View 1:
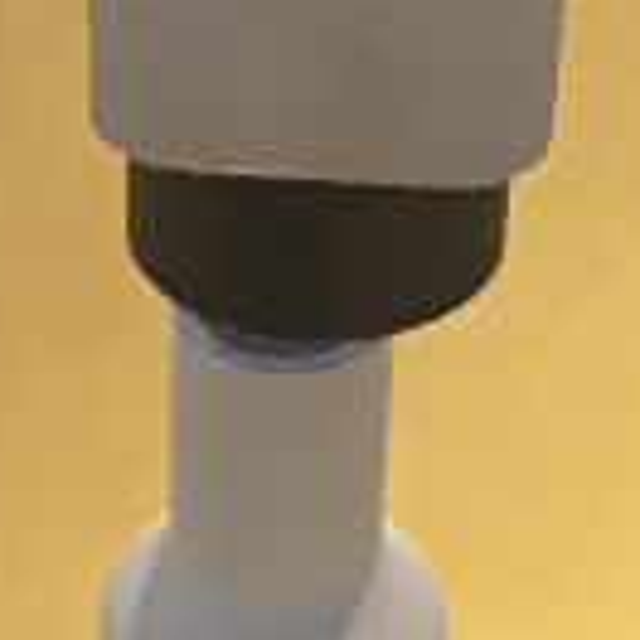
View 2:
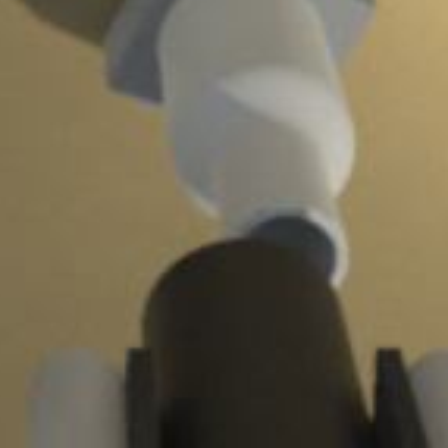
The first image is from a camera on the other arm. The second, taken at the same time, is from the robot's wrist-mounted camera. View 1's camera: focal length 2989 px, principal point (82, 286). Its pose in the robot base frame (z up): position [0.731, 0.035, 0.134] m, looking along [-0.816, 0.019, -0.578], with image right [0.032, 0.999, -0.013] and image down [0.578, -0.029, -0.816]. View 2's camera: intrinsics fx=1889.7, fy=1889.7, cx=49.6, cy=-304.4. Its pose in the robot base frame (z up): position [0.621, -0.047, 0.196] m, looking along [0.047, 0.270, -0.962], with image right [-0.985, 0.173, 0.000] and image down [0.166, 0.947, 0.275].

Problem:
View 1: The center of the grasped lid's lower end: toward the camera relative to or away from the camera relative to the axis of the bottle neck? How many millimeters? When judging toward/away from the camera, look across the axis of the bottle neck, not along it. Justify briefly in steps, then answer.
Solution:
View 1: leading end at (314, 235), bottle neck at (283, 302)
View 2: leading end at (241, 325), bottle neck at (286, 260)
Let g be the gap along the axis, d the offset away from view 1's camera, and s the offset to the right in view 1
s ≈ 1.3 mm
In view 1 it looks 3.0 mm out along the axis: 0.81 g + 0.58 d = 3.0
In view 2 it looks -4.8 mm across the axis (right is positive): 0.99 d - 0.16 s = -4.8
Solving: g = 7.0 mm, d = -4.6 mm
Final answer: toward, 4.6 mm

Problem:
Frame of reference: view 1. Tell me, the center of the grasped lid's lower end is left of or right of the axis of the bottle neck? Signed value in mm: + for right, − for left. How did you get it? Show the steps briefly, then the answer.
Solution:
Leading end at (314, 235), bottle neck at (283, 302)
Gap along the axis ≈ 7.1 mm
Pushed straight on, it lands at (309, 362)
Its miss has a component of 28.6 px right
Scale that way ≈ 21.56 px/mm
Offset = 28.6 / 21.56 = 1.3 mm
Final answer: +1.3

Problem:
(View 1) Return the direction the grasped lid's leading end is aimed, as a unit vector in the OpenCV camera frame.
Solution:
[0.01, 0.82, 0.58]

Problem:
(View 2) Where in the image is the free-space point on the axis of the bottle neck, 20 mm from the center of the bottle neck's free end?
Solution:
(318, 407)

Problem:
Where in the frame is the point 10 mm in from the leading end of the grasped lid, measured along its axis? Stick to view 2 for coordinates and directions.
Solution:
(254, 401)

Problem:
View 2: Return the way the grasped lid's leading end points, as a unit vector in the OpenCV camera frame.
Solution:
[0.00, -0.27, 0.96]

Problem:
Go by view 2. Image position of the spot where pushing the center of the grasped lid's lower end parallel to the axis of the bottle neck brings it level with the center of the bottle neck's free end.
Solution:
(233, 276)

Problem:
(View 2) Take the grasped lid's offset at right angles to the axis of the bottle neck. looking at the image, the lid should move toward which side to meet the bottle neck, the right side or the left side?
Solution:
the right side

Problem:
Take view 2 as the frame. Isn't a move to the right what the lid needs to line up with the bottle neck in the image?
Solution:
Yes

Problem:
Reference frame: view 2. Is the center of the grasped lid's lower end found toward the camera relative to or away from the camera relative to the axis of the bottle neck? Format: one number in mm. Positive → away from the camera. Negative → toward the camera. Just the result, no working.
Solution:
+0.7
